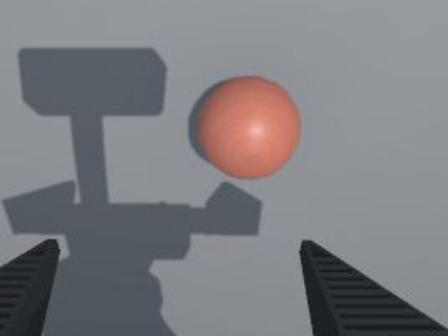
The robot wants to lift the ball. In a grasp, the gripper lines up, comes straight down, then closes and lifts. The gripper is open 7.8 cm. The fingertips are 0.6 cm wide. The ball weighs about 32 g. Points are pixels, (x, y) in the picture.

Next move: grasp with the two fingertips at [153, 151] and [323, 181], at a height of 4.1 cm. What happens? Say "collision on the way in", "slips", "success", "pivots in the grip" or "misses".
slips
